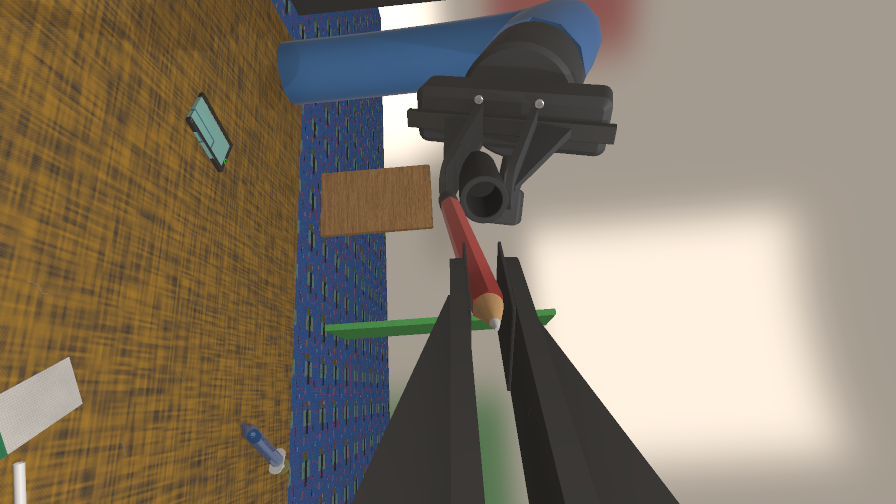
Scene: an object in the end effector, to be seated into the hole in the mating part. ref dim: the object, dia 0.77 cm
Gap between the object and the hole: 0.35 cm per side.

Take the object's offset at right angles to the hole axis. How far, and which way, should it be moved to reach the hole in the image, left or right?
14.7 mm right

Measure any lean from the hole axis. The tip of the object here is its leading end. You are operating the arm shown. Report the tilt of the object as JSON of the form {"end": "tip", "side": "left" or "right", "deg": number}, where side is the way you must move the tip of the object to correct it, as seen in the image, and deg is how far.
{"end": "tip", "side": "right", "deg": 6.4}
